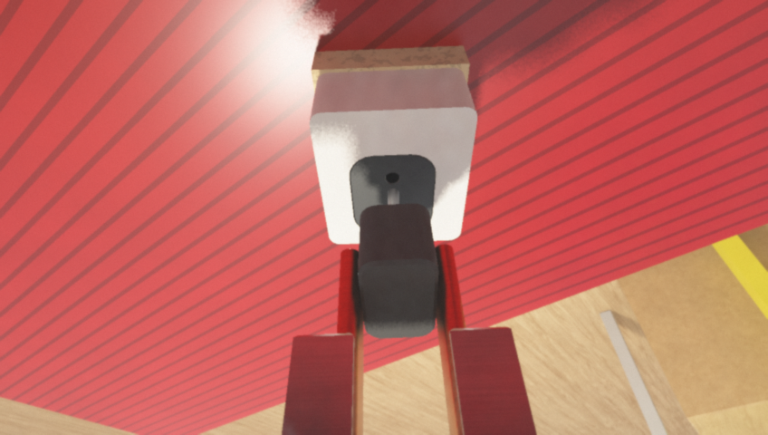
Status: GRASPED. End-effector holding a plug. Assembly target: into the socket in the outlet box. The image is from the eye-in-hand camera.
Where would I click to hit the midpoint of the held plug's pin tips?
(393, 211)

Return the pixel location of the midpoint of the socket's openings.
(392, 196)

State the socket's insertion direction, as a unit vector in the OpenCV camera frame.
[-0.02, -0.71, 0.70]

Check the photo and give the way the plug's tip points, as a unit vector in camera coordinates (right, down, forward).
[-0.02, -0.66, 0.75]

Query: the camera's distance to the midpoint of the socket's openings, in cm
17.1 cm

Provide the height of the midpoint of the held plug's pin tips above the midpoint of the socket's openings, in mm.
7.2 mm

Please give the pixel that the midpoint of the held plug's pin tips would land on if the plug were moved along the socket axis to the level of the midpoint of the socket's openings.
(393, 198)

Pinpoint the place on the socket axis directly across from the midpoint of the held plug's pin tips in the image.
(393, 209)

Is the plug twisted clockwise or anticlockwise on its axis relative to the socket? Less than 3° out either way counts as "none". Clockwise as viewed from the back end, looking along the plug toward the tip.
none

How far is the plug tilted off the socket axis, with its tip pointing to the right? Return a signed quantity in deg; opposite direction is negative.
0

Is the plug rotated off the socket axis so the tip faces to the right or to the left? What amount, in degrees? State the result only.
0°

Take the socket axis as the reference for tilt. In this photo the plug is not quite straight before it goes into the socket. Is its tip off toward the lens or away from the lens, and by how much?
Away from the lens, 4°

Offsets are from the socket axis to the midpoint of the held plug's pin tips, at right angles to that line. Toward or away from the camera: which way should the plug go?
Toward the camera

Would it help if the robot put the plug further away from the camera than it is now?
No
